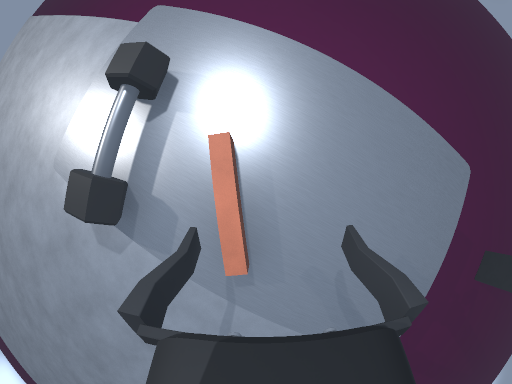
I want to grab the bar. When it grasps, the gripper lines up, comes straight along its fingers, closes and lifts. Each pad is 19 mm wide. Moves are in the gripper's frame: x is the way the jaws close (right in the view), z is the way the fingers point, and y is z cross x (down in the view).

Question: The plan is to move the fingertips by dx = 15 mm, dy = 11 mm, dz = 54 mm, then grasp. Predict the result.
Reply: A finger hits the bar on the way in.

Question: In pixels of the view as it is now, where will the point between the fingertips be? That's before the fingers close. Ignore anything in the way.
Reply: [286, 208]

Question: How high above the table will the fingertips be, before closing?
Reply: 23 mm
